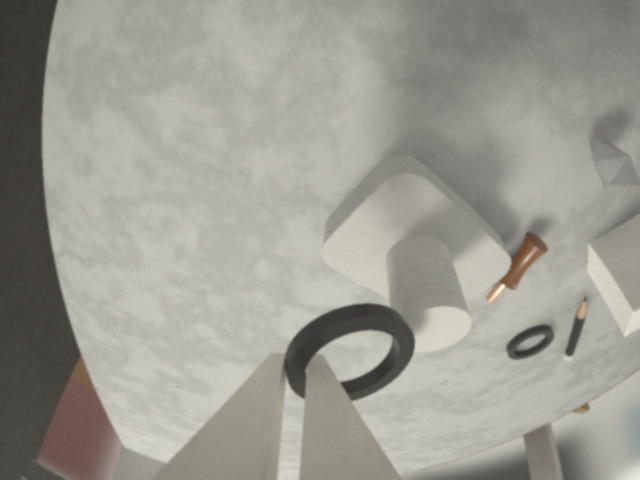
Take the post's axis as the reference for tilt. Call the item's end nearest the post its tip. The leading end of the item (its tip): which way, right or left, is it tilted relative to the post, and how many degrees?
Left, 19°
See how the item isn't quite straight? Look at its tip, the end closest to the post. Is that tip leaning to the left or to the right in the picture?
Left
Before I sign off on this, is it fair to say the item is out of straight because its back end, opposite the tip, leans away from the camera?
No
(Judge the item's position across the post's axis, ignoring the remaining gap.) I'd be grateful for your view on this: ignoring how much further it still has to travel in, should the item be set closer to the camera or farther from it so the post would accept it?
farther
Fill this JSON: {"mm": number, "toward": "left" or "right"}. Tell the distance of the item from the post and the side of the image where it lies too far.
{"mm": 26, "toward": "left"}
